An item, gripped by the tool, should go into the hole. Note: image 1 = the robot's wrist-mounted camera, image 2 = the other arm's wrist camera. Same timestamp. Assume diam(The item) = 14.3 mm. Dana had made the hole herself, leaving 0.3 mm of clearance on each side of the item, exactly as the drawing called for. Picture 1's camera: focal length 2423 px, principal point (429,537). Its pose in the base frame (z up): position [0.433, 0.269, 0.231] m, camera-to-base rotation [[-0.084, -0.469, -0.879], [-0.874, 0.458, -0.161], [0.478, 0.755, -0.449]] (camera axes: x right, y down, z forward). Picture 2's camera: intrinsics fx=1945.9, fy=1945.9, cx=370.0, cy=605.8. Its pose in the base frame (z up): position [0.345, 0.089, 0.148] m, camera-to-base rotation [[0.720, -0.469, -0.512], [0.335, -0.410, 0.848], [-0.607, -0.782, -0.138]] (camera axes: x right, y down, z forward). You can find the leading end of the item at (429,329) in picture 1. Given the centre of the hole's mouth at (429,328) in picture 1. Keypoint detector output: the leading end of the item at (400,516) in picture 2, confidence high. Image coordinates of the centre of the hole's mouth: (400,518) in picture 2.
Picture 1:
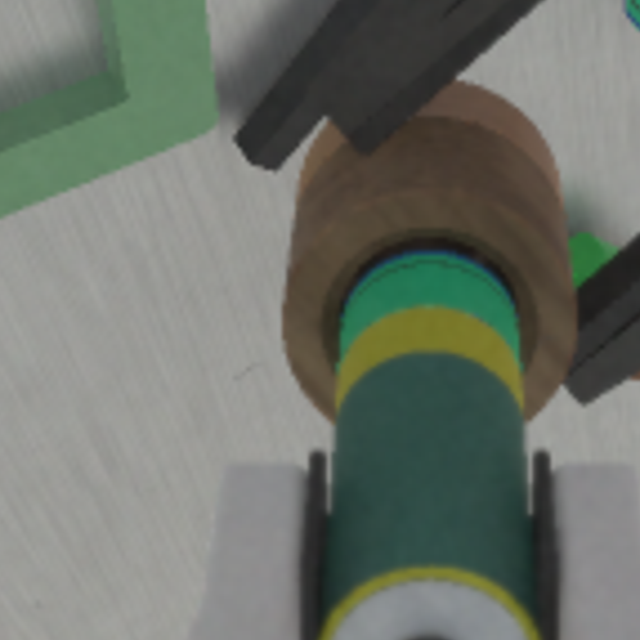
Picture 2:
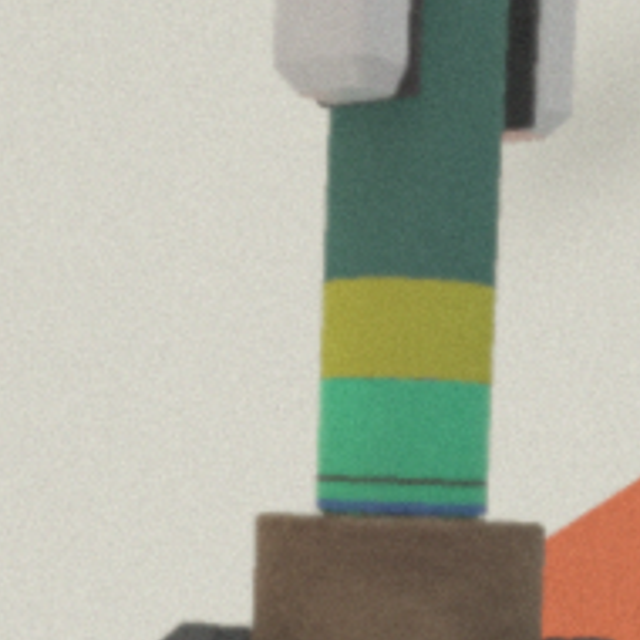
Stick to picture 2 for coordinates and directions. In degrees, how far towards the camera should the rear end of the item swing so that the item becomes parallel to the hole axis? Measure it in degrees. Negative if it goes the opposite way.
0.0
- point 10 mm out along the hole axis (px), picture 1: (429,383)
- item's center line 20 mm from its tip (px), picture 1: (429,445)
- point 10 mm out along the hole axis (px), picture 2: (405,396)
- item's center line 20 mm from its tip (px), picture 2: (409,272)
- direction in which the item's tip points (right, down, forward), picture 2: [-0.04, 1.00, 0.06]
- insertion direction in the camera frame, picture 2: [-0.04, 1.00, 0.06]
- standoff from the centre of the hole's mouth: 0.2 mm
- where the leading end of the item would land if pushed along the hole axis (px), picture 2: (400,518)
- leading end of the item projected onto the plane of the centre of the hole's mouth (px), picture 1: (429,328)
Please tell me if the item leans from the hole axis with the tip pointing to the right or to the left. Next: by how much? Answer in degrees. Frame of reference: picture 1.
0.0°
